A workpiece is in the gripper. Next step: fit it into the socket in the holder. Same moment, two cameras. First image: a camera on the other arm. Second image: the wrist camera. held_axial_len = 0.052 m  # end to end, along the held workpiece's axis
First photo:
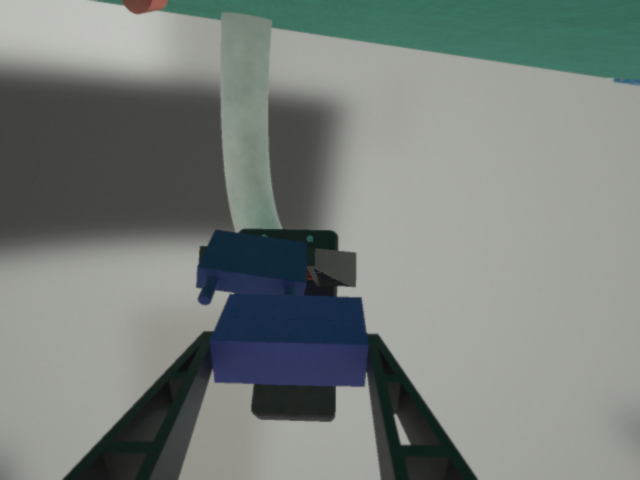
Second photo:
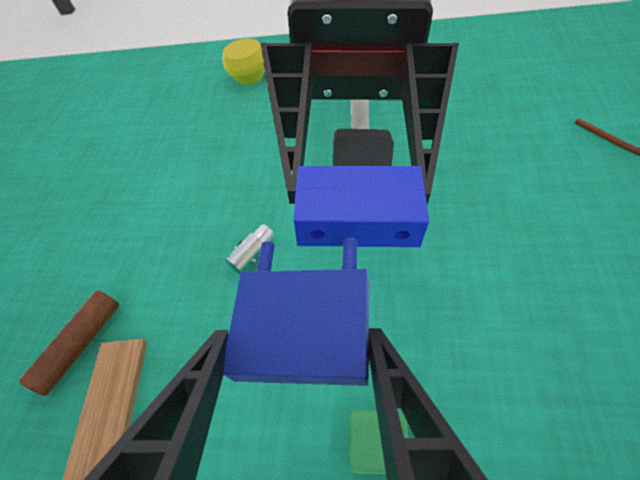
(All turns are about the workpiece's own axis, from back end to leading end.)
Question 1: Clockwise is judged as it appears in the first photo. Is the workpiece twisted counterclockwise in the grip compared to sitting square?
No
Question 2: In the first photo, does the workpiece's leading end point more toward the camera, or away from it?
Toward
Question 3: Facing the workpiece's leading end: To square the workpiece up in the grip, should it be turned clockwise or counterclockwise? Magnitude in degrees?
10° counterclockwise
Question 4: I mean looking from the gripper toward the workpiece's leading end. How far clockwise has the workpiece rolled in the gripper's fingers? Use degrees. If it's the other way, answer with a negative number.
-10
